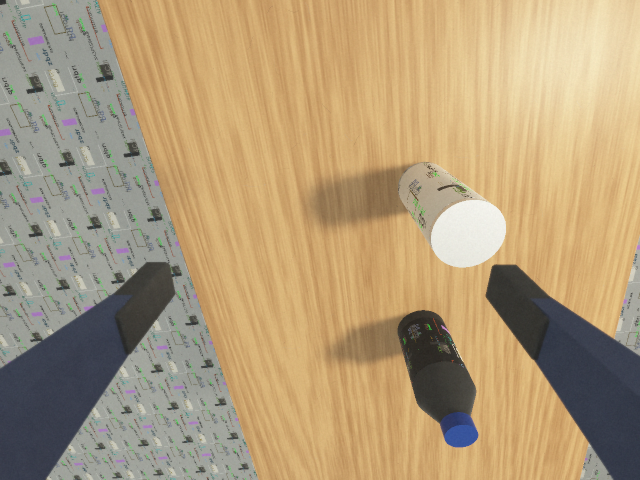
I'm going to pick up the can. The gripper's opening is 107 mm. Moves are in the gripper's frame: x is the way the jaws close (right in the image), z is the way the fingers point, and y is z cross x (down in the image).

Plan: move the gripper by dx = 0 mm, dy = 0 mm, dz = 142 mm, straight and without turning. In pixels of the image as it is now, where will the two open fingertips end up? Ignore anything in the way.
(254, 178) and (404, 178)

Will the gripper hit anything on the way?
No.

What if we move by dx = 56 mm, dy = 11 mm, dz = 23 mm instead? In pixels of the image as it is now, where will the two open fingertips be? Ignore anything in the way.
(335, 275) and (599, 277)

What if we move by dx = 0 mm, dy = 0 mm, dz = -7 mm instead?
(165, 288) and (496, 291)
